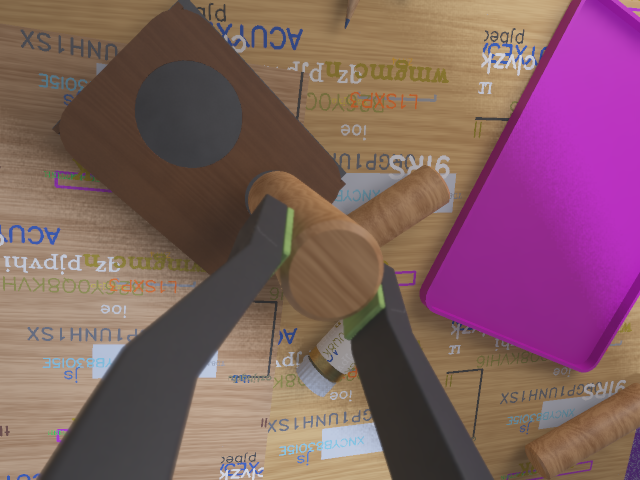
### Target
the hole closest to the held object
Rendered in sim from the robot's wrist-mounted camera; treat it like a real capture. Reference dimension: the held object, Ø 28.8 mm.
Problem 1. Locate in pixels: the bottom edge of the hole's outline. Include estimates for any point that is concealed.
(274, 225)
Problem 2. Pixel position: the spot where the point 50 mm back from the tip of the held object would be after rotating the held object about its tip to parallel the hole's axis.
(294, 222)
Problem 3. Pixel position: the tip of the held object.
(277, 199)
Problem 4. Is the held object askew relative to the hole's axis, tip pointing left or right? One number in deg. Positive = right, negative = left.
0.0
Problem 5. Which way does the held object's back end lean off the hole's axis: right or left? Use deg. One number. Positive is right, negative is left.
0.0
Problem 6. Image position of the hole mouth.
(273, 198)
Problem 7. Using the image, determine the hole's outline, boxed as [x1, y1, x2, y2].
[245, 170, 300, 225]
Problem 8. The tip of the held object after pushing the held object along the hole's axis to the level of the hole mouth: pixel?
(274, 196)
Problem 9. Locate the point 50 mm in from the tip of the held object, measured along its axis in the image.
(294, 222)
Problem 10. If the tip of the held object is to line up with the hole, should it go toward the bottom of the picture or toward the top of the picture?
down
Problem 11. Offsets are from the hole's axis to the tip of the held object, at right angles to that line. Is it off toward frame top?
Yes
